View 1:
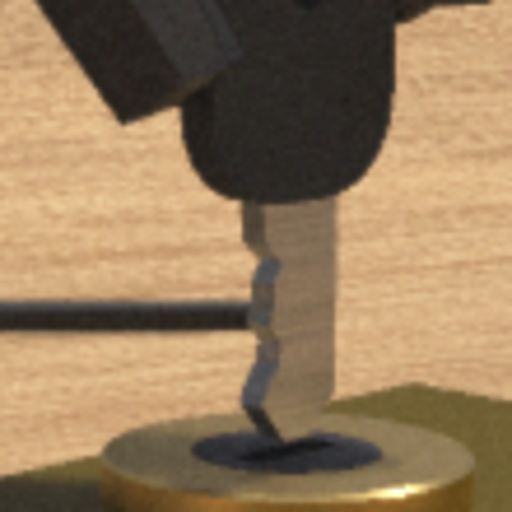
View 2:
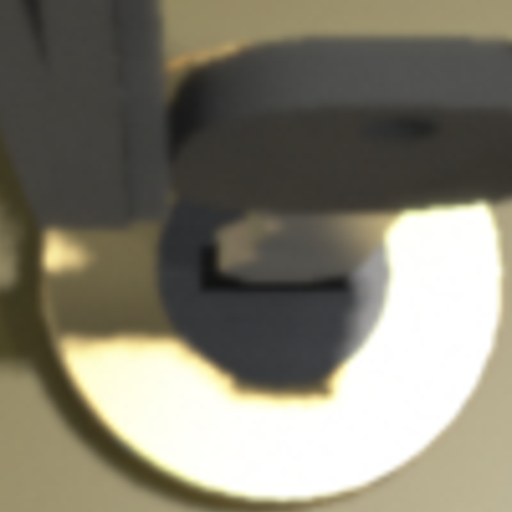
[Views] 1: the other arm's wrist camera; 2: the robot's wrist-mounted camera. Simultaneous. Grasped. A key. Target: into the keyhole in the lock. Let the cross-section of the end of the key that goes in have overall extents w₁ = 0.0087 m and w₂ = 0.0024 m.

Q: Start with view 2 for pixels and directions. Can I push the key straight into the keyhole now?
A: Yes. It's lined up and straight, so guide it straight in.
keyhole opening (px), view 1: [286, 451]
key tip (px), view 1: [284, 436]
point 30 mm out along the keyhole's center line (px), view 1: [292, 60]
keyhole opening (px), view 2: [274, 269]
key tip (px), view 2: [276, 263]
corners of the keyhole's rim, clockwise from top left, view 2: [198, 245], [348, 246], [350, 293], [200, 292]
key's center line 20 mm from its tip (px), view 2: [340, 175]
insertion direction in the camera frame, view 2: [-0.15, 0.13, 0.98]
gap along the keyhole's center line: 1.2 mm
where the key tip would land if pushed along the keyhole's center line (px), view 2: [273, 267]
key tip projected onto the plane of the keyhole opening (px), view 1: [284, 451]
